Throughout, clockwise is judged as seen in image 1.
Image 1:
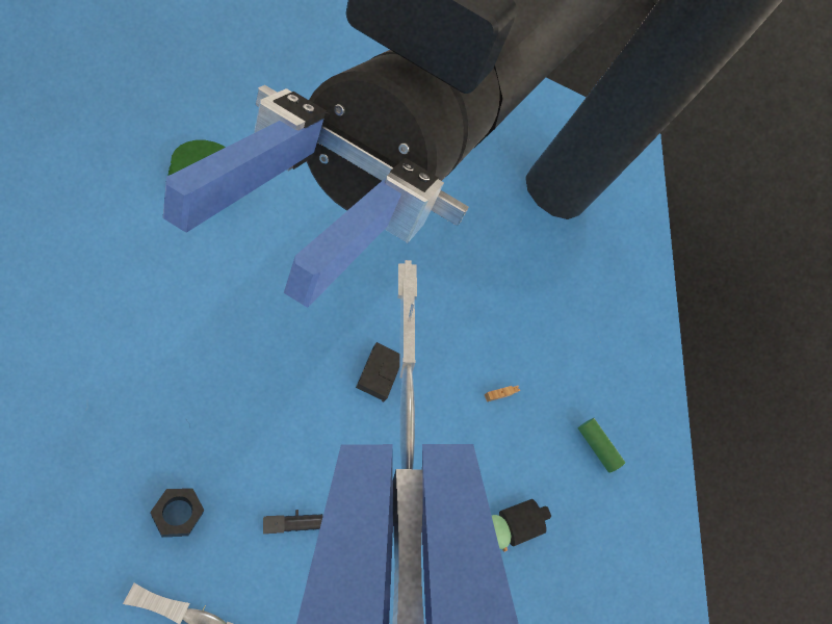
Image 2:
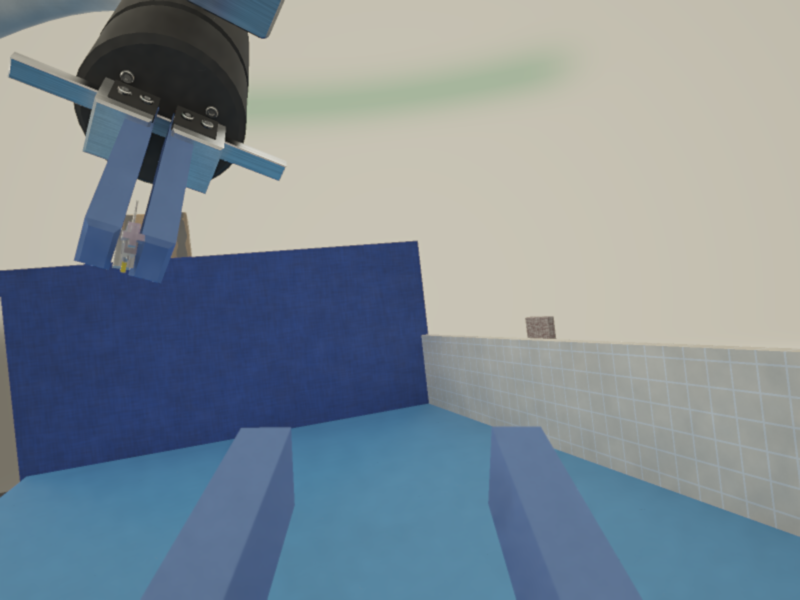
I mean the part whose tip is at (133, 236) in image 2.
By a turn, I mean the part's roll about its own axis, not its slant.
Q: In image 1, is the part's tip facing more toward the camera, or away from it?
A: away
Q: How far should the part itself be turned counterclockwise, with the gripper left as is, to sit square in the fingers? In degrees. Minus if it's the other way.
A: 7
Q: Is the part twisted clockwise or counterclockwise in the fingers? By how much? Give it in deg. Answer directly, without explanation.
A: clockwise, 7 degrees
